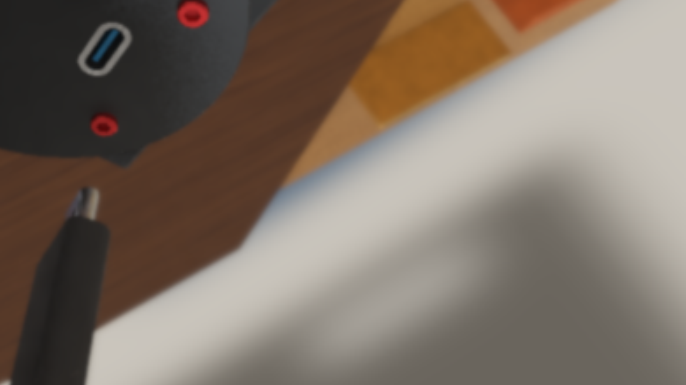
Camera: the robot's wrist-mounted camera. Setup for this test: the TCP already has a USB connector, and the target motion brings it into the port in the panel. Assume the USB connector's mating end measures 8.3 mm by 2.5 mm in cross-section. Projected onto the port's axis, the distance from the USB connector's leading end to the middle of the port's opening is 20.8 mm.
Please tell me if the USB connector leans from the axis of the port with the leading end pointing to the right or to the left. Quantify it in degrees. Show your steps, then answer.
Leading end at [81, 203]
20 mm back along its center line: [54, 339]
If it were straight, that would be at [54, 337]
The difference has a component of 0.7 px to the right
At about 8.63 px/mm, that's 0.7 / 8.63 = 0.1 mm
Its back end leans asin(0.1 / 20) = 0° that way
So: 0°
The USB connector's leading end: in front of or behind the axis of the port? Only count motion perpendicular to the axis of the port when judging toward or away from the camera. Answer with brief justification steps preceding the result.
Leading end at [81, 203], port at [104, 49]
Gap along the axis ≈ 20.8 mm
Pushed straight in, it lands at [104, 94]
Its miss has a component of 43.4 px away from the viewer
Scale that way ≈ 5.04 px/mm
Offset = 43.4 / 5.04 = 8.6 mm
So: Behind
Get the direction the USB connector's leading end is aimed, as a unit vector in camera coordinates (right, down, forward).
[0.11, -0.77, 0.63]
